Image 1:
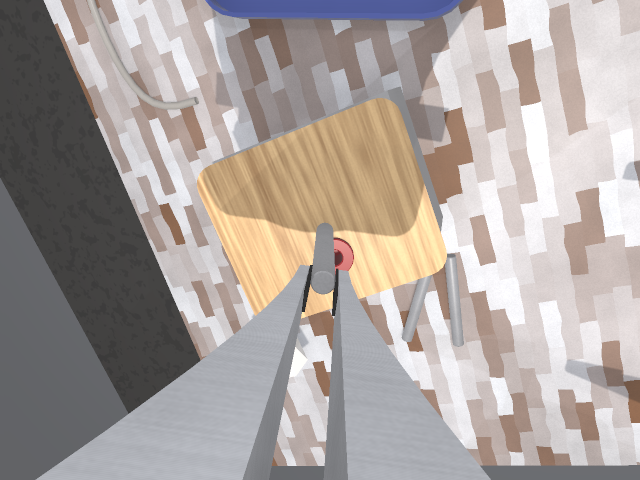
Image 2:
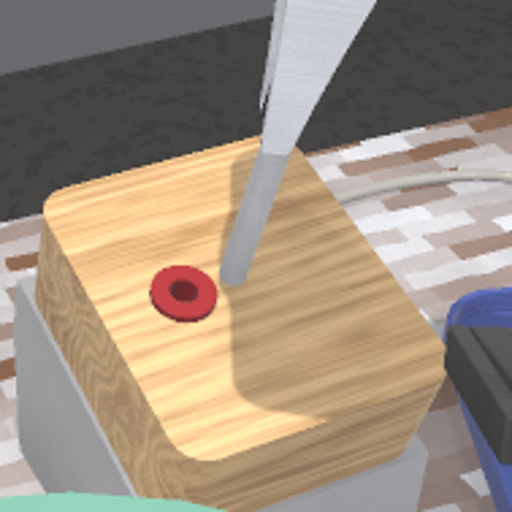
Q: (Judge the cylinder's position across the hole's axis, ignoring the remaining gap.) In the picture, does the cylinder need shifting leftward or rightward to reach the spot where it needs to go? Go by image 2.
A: It needs shifting leftward.

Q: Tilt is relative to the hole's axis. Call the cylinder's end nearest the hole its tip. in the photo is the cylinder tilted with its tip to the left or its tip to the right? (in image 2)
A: left

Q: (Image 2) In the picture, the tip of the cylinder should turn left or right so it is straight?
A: right

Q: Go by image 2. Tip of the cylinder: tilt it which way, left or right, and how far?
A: 2° to the right

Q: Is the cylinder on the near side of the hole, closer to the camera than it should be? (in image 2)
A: No
